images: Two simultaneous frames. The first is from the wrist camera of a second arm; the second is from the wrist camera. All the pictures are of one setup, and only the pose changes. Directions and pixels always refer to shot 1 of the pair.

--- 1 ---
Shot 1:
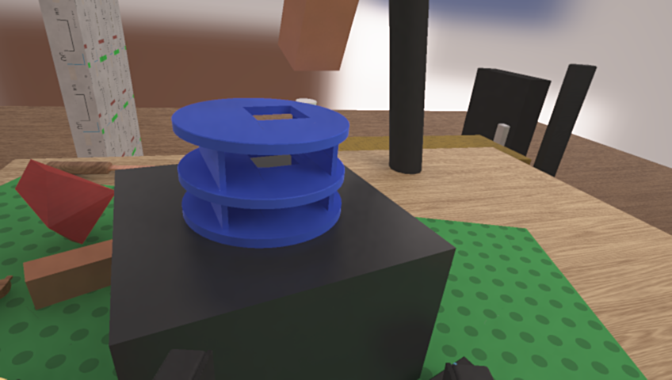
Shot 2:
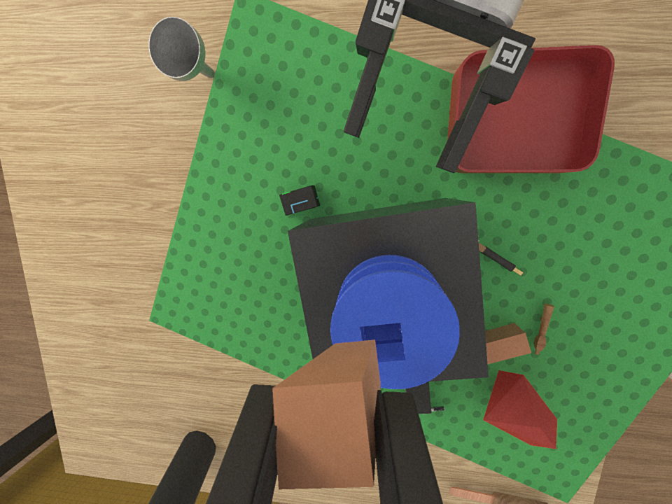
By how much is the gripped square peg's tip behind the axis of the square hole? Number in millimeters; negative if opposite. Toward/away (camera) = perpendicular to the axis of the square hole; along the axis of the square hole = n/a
1.6
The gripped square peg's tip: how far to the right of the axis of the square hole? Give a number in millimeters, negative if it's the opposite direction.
17.5
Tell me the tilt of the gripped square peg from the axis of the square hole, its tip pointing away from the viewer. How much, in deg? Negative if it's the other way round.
21
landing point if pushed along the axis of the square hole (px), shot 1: (305, 113)
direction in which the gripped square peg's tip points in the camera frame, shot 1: [-0.24, 0.66, 0.71]

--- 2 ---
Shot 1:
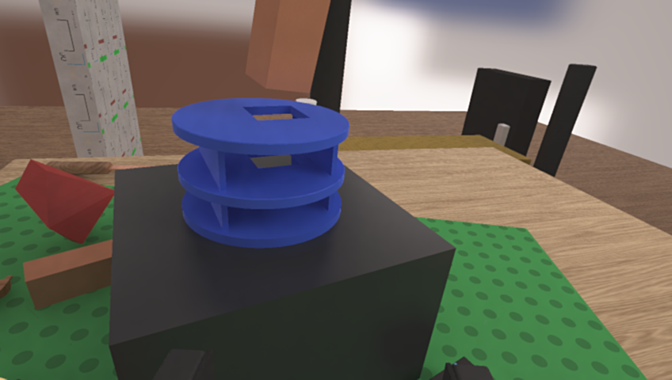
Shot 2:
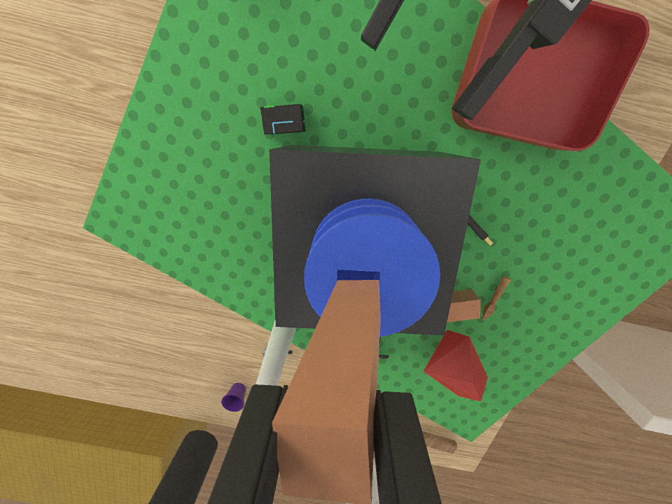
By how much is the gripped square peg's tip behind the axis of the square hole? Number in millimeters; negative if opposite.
-2.2
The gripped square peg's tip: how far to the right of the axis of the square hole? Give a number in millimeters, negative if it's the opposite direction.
0.8
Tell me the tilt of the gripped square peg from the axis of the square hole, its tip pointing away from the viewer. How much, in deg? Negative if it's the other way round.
3
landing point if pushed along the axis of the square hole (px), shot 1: (277, 113)
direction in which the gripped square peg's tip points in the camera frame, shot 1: [-0.25, 0.86, 0.45]

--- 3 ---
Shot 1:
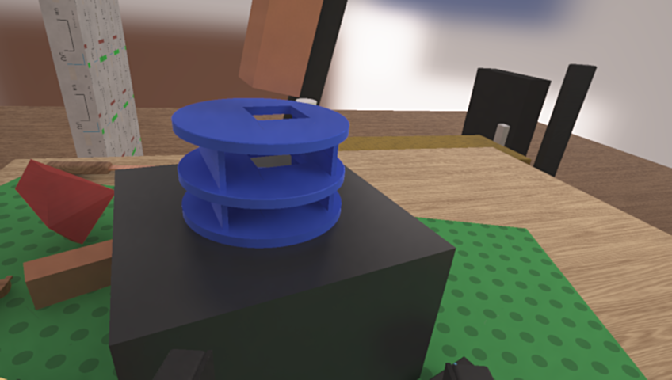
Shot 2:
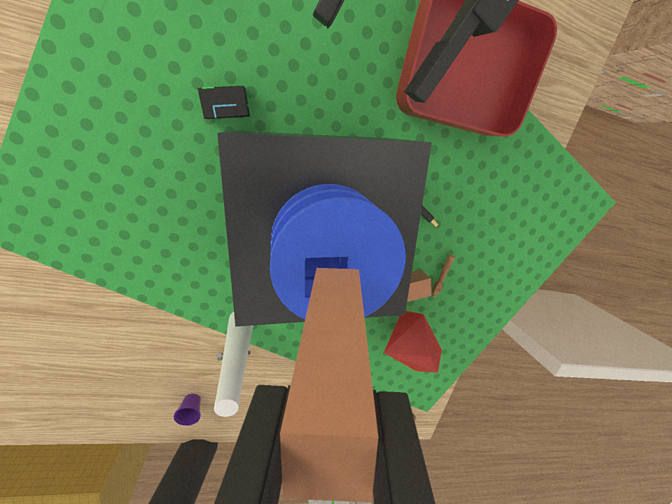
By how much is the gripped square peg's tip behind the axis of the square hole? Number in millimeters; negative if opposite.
-1.2
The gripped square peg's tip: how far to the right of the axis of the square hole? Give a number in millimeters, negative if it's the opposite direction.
-4.2
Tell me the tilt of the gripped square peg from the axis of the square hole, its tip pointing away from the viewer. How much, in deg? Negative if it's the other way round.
-2
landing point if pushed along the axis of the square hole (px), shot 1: (268, 112)
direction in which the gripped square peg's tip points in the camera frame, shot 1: [-0.28, 0.89, 0.37]
